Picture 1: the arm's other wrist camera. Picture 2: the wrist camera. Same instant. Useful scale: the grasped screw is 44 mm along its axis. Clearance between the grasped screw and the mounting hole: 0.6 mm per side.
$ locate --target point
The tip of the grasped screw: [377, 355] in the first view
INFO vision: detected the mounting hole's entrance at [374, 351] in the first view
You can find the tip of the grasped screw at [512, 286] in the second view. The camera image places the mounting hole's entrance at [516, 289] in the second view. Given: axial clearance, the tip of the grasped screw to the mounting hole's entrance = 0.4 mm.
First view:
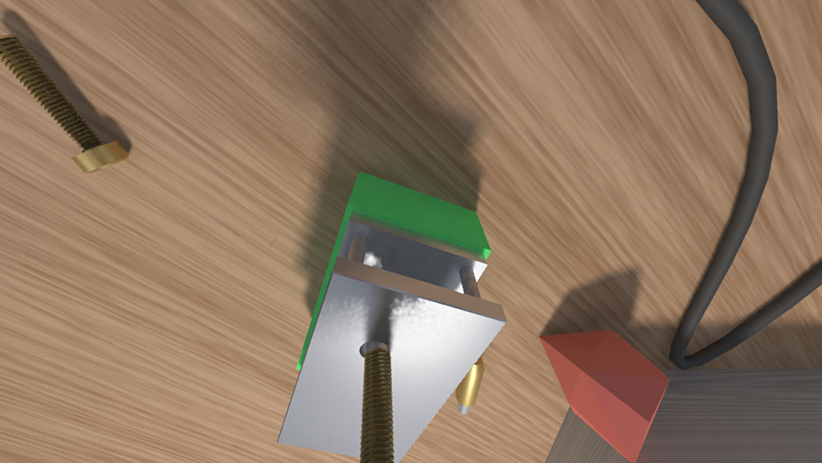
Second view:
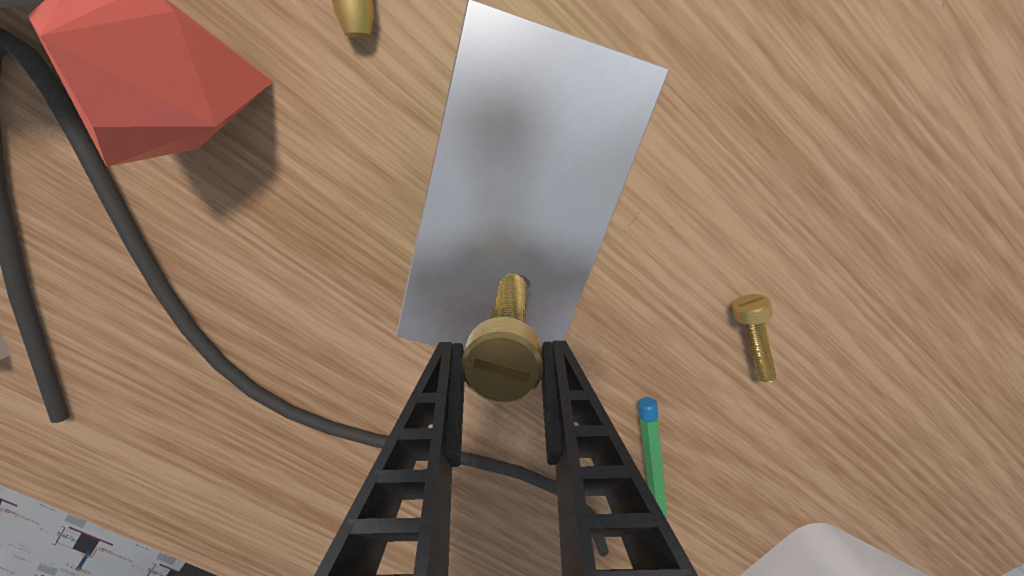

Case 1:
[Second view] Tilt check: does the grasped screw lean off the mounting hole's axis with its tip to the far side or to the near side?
Far side
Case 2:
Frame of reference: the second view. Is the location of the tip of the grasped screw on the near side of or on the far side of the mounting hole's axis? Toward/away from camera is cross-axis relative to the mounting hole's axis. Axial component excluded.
Near side
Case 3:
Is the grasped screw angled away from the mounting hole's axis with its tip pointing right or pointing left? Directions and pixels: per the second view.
Right
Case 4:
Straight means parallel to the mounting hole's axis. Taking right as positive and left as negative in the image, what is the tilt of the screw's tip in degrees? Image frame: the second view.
4°
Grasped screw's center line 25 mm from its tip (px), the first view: [377, 449]
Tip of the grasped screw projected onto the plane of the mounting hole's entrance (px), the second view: [512, 285]
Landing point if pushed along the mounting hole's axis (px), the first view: [377, 354]
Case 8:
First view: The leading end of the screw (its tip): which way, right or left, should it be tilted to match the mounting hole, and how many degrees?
Right, 5°
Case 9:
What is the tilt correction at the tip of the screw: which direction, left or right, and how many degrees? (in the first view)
Right, 5°
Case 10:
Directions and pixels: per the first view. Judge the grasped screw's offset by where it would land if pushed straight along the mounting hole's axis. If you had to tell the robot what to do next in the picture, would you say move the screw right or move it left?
I'd say move it left.
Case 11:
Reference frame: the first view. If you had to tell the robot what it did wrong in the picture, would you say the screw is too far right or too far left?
I'd say it's too far right.
